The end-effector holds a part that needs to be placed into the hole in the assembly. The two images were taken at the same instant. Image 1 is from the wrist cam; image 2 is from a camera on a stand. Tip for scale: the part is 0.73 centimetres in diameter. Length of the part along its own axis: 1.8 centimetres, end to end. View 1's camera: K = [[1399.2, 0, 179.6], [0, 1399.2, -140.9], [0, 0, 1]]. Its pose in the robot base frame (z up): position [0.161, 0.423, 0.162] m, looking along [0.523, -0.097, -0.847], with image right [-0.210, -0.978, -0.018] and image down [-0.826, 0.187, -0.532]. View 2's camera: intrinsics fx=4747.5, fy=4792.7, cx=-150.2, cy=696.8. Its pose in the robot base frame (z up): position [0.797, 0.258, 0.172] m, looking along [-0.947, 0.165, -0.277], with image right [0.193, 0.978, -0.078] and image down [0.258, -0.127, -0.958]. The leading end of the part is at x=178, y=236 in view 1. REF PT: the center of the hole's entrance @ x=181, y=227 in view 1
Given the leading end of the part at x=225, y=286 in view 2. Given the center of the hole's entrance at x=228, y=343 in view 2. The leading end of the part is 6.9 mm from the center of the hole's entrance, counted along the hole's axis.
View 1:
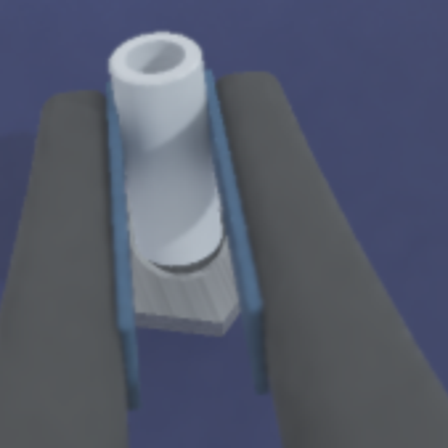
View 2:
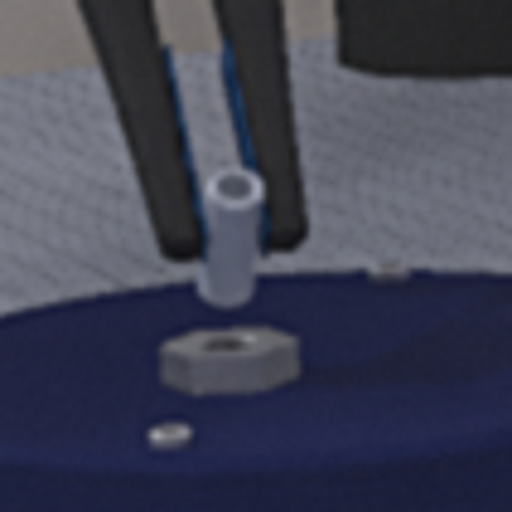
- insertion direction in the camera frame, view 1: [0.02, 0.53, 0.85]
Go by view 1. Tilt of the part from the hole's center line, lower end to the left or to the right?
right
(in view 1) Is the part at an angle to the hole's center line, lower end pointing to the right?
yes
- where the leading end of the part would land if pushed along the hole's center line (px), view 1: x=179, y=259
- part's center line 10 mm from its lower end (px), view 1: x=165, y=138
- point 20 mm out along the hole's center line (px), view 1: x=176, y=147
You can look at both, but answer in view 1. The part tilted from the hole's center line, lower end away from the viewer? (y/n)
no
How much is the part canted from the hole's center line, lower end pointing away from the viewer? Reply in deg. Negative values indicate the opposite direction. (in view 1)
-33
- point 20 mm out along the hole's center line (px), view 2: x=220, y=192
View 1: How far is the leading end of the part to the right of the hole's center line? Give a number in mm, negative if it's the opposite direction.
-0.3
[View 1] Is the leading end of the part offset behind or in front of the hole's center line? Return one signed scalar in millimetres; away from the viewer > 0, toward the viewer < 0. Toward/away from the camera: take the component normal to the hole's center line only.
-2.9
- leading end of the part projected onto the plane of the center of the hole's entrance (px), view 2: x=228, y=338
